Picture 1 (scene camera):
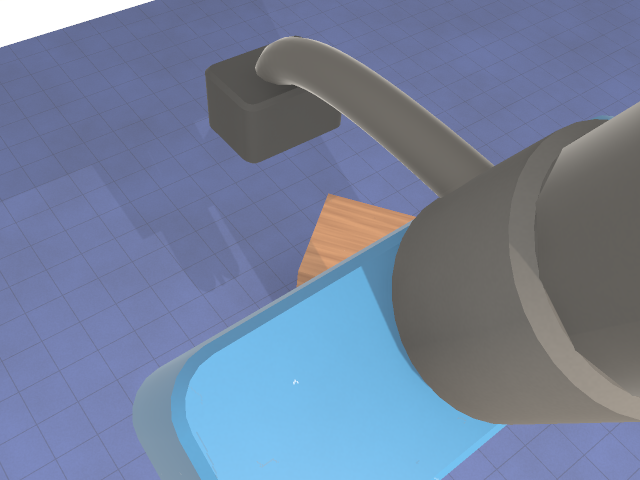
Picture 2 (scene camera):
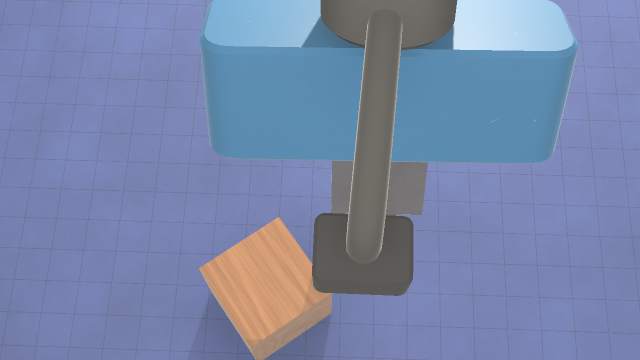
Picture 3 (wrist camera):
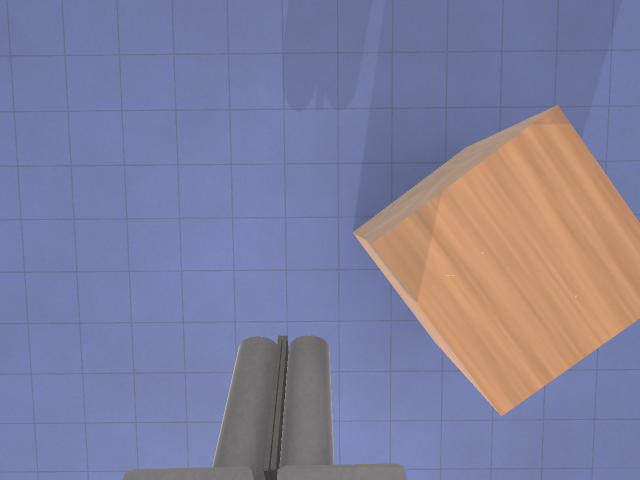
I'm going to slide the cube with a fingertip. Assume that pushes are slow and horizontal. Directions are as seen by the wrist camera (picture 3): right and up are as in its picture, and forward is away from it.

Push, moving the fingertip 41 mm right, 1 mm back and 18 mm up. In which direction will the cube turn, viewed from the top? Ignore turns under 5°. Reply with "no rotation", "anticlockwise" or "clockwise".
no rotation

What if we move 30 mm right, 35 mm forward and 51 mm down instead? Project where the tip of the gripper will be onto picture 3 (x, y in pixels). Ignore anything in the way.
(378, 467)

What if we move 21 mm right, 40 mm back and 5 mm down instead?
(405, 477)

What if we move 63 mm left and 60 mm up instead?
(39, 120)
